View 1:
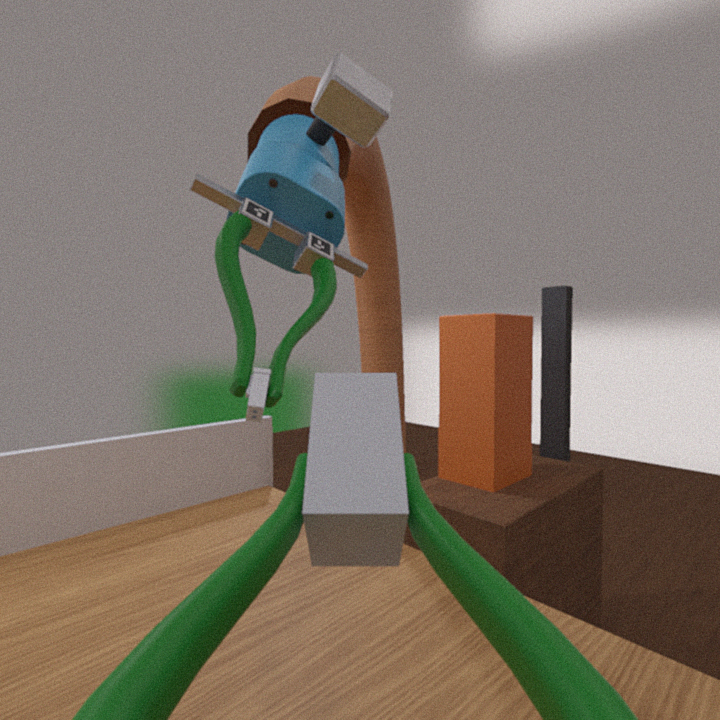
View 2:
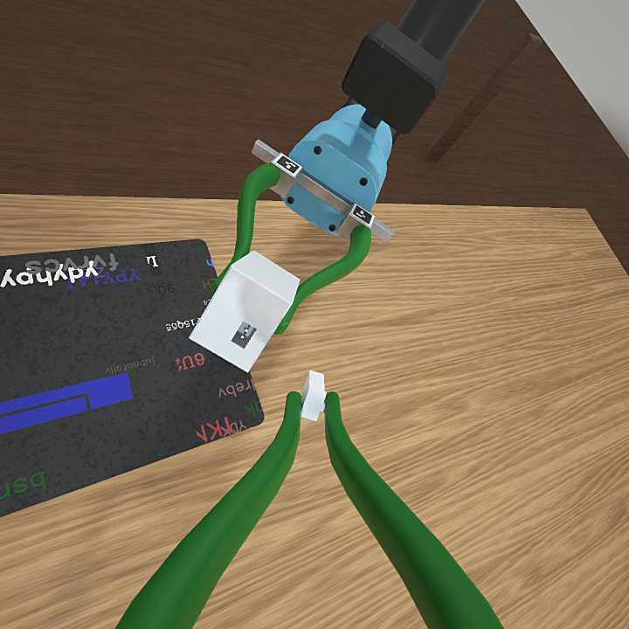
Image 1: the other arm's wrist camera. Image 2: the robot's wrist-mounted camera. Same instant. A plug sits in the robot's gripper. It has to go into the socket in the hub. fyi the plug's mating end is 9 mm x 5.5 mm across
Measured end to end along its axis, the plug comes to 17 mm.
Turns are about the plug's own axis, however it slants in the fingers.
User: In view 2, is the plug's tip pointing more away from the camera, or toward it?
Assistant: Away
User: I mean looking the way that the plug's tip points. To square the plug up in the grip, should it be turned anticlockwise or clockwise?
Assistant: Anticlockwise
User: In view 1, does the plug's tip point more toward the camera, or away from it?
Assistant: Toward
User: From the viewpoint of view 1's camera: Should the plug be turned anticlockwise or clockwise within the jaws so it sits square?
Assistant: Clockwise
